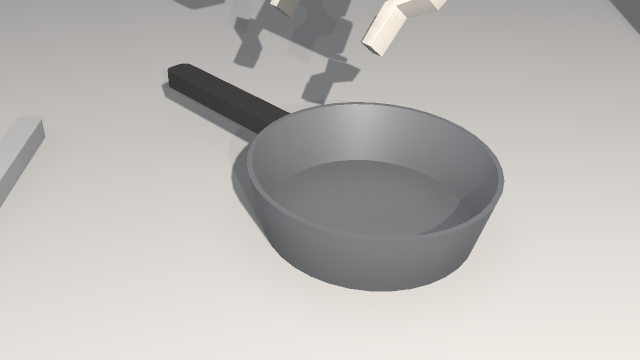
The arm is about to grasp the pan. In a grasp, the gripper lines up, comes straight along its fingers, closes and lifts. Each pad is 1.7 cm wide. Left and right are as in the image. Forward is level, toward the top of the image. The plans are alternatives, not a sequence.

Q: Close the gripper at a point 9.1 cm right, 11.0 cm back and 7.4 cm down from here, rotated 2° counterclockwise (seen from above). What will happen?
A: It swings in the fingers, since they grip too far from its center of mass.

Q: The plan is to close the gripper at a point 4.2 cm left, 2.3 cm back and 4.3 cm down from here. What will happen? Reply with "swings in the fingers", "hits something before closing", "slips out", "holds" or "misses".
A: misses
